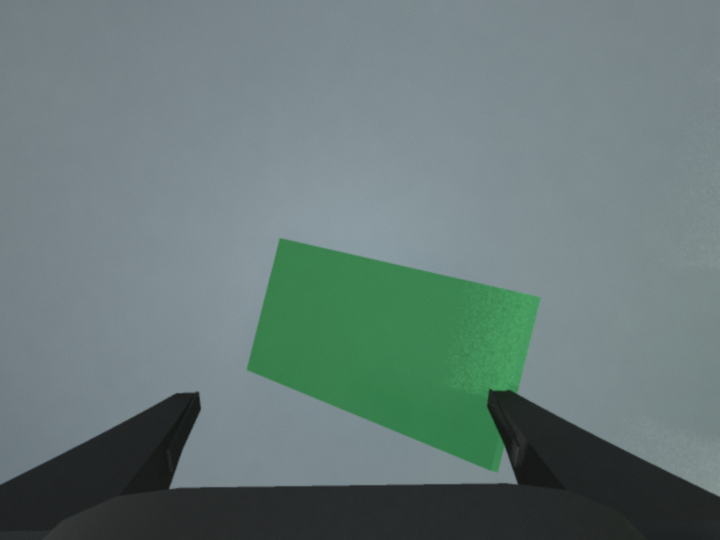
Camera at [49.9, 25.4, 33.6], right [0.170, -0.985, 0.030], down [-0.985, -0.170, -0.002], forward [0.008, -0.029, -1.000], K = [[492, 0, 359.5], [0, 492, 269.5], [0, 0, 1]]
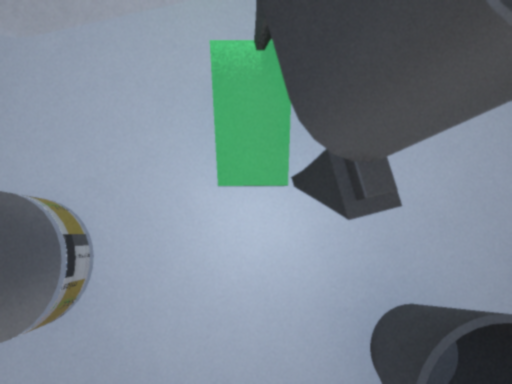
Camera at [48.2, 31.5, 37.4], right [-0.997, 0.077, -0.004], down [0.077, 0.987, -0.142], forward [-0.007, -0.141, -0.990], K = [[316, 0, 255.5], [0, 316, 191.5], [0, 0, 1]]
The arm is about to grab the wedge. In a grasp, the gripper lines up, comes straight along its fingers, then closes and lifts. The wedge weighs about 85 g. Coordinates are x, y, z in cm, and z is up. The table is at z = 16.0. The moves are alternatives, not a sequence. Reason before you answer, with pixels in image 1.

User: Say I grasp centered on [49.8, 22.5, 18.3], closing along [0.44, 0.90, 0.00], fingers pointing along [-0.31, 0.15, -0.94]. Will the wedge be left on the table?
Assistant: Open fingertips: [340, 218] and [531, 356]
Their height above the table: 2.3 cm
Way in: clear.
The fingers overlap it by 2.7 cm from their tips.
They meet a corner or a slope.
That's too steep for friction to hold.
Answer: Yes.

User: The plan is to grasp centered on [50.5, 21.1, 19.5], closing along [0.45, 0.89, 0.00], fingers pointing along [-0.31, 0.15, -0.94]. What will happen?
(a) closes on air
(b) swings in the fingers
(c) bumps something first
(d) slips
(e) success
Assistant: Open fingertips: [390, 199] and [594, 350]
Their height above the table: 3.5 cm
Way in: clear.
The fingers overlap it by 0.9 cm from their tips.
They meet a corner or a slope.
That's too steep for friction to hold.
Answer: d
